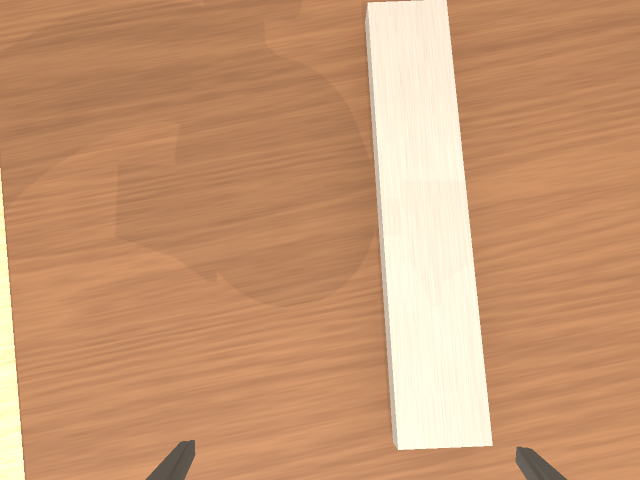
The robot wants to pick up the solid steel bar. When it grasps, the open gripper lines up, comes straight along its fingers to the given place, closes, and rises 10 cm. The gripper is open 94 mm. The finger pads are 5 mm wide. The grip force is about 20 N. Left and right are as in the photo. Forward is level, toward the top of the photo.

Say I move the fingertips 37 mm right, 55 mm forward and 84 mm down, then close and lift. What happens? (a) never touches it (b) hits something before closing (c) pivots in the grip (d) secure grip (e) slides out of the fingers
c
